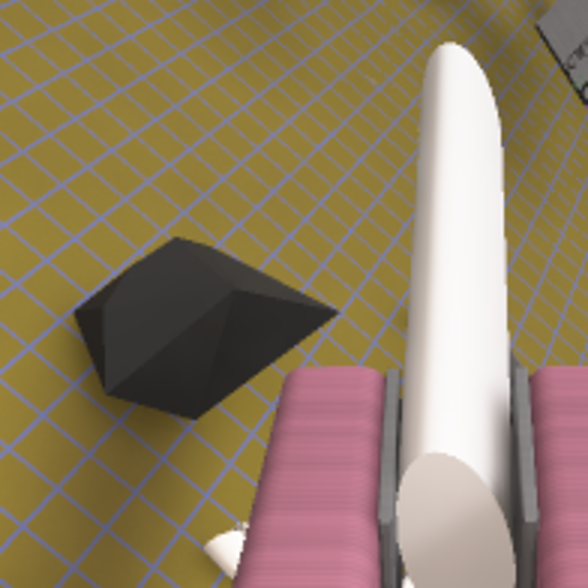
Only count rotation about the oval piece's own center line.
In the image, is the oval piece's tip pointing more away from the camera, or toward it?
Away
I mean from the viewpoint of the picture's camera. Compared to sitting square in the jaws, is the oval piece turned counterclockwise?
Yes
